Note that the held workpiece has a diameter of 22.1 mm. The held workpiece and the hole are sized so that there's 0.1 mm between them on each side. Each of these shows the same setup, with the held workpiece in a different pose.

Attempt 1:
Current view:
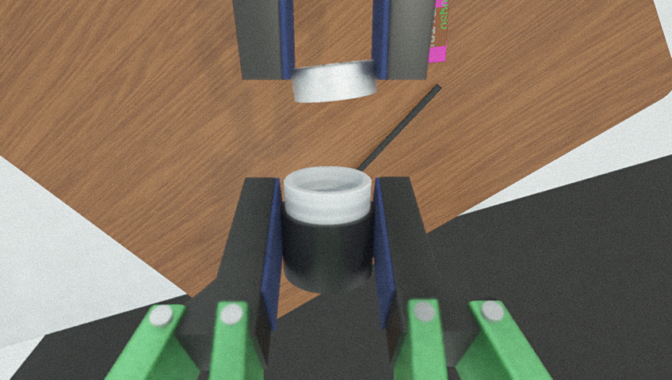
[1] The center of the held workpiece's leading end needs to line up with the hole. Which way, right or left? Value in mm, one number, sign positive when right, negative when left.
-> -2.3
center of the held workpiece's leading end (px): (335, 95)
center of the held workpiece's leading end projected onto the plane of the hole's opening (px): (335, 184)
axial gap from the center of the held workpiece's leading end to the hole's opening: 25.3 mm

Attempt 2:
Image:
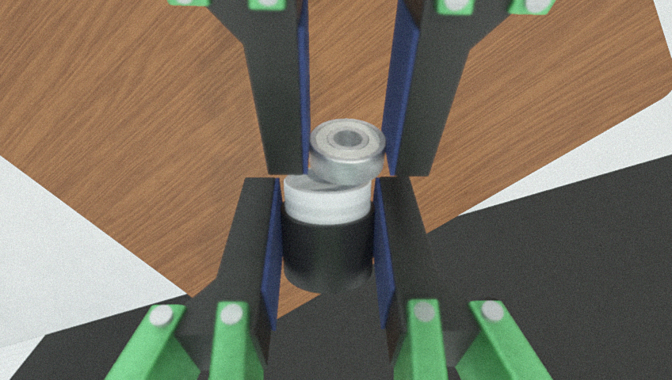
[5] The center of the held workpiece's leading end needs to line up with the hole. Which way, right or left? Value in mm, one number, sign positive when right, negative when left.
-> -5.7
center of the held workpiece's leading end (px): (346, 160)
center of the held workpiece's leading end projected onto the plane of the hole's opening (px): (346, 178)
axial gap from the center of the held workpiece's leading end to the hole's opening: 5.7 mm

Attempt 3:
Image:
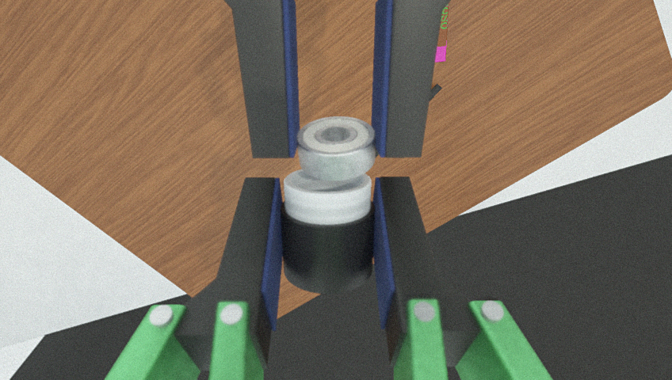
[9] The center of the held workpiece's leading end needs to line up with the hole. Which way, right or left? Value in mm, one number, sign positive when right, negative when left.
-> -2.8
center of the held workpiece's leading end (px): (337, 158)
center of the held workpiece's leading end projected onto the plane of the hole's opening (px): (337, 181)
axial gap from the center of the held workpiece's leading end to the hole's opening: 7.2 mm

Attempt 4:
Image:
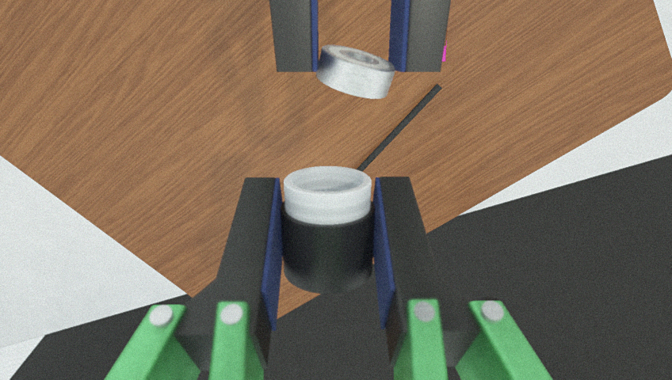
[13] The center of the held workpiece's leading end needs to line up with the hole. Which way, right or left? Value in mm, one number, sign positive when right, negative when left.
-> -7.2
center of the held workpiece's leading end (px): (351, 83)
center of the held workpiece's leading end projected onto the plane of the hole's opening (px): (350, 170)
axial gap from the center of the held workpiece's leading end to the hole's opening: 27.2 mm

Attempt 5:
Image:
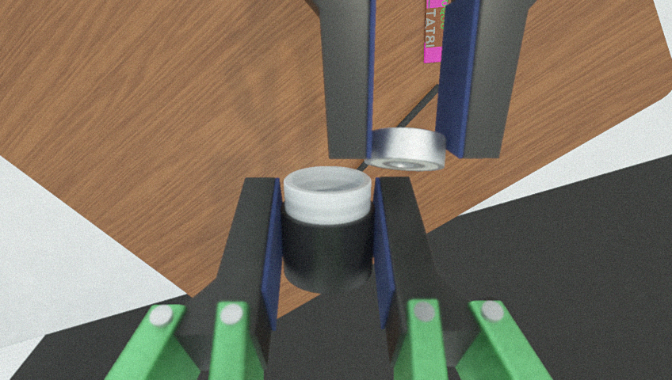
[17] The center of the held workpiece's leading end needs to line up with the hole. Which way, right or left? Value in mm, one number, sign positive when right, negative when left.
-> -22.0
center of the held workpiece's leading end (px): (403, 165)
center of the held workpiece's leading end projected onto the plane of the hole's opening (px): (402, 186)
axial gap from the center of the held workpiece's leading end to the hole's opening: 6.5 mm

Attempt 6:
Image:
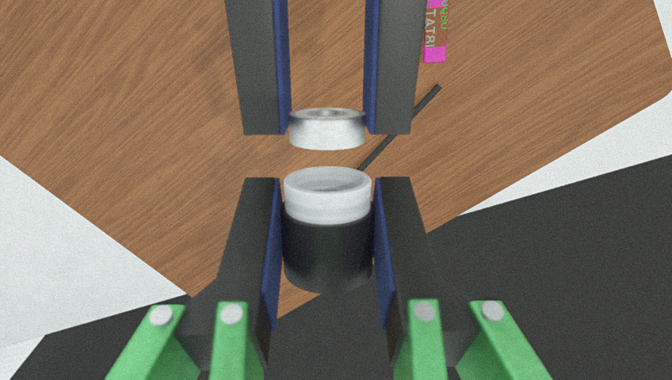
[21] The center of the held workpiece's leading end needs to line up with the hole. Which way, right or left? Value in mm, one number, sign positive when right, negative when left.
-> 0.0
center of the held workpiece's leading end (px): (327, 140)
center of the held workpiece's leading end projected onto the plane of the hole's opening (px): (327, 178)
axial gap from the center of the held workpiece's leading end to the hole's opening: 11.9 mm

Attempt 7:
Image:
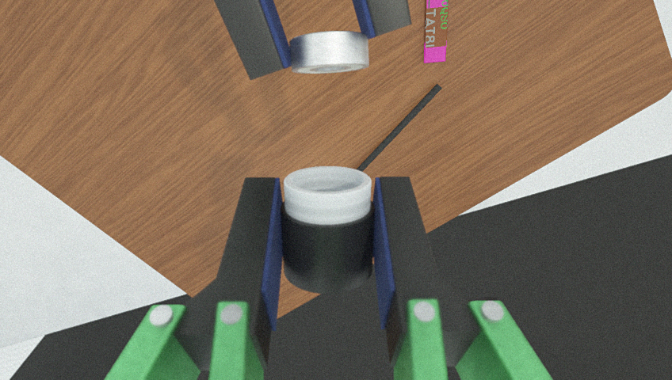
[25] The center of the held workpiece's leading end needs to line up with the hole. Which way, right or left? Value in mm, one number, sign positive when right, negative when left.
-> -1.0
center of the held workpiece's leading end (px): (330, 68)
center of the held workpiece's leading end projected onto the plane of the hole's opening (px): (330, 173)
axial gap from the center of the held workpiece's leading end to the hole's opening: 31.6 mm

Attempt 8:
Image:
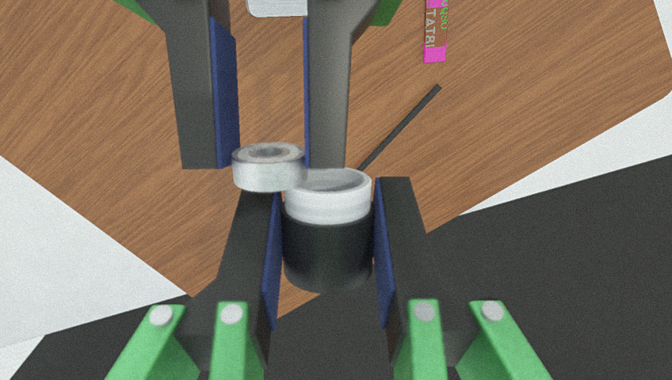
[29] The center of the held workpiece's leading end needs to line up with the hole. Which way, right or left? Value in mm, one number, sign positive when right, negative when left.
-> 17.0
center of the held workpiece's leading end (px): (271, 177)
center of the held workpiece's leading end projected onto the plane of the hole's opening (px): (271, 179)
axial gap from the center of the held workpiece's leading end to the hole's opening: 0.6 mm
